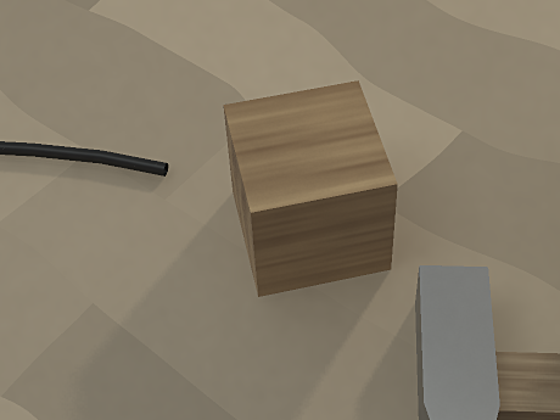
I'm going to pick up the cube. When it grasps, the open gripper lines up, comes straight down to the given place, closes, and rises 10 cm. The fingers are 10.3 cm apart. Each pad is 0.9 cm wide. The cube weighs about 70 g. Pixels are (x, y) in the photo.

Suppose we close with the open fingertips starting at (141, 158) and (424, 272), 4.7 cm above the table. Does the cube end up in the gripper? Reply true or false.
false
